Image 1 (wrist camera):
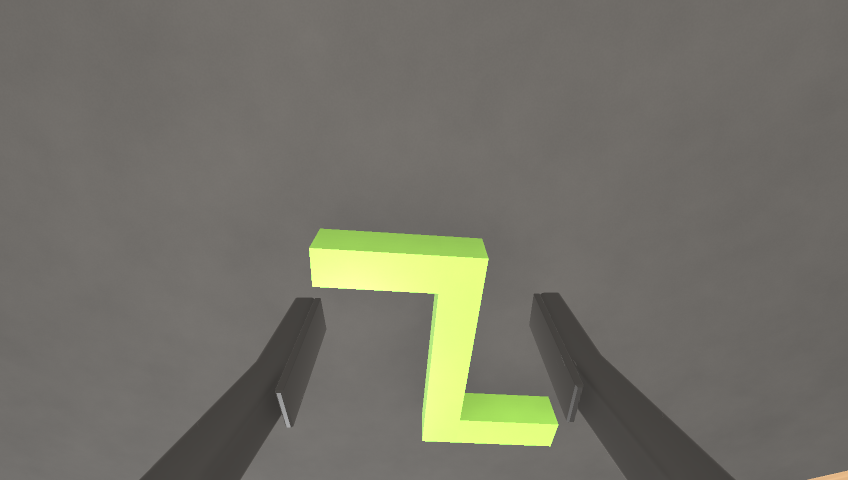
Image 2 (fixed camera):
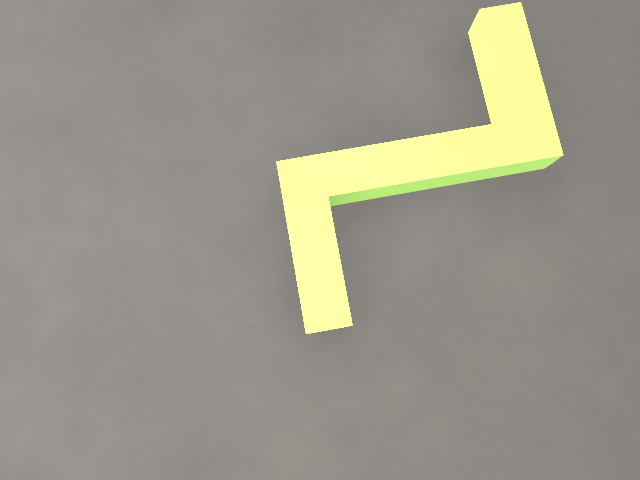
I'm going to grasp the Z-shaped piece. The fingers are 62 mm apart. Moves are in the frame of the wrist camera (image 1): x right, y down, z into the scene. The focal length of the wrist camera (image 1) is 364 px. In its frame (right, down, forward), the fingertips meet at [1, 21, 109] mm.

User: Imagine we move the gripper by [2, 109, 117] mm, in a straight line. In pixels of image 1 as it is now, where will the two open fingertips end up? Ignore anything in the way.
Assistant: [378, 450] and [478, 448]

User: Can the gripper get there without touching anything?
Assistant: Yes.
